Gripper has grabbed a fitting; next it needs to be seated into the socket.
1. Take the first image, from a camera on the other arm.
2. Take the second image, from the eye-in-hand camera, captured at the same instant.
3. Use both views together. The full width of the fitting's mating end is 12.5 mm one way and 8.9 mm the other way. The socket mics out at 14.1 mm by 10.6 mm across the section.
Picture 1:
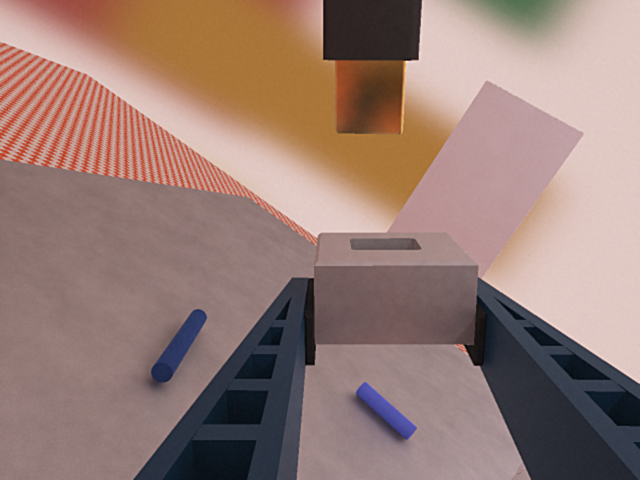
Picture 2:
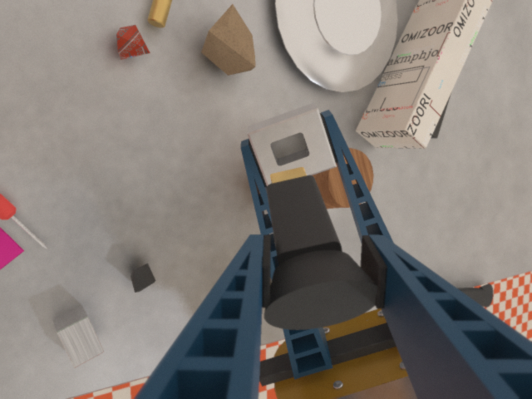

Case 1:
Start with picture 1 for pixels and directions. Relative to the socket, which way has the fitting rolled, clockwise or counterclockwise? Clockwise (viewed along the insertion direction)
Clockwise

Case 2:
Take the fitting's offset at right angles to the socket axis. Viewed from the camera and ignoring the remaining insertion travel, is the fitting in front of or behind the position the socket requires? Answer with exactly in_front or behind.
in_front

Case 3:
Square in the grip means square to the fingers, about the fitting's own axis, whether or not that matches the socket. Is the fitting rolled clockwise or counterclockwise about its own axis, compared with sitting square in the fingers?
Counterclockwise

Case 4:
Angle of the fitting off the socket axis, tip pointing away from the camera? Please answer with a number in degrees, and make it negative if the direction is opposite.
8

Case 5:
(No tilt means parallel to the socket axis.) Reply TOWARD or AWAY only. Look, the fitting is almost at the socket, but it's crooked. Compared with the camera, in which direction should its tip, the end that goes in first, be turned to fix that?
TOWARD
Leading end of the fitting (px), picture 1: [369, 130]
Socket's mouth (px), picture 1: [384, 243]
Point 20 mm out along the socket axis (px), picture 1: [386, 146]
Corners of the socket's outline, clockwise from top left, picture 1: [349, 238], [414, 238], [422, 250], [351, 250]
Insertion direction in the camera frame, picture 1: [0.01, 0.97, 0.23]
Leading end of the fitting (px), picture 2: [288, 180]
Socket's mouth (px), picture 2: [290, 149]
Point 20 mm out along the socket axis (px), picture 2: [293, 162]
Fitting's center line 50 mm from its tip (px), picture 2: [309, 258]
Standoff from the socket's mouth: 2.34 cm
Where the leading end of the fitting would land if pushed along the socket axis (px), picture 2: [285, 163]
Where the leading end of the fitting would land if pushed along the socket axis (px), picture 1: [368, 249]
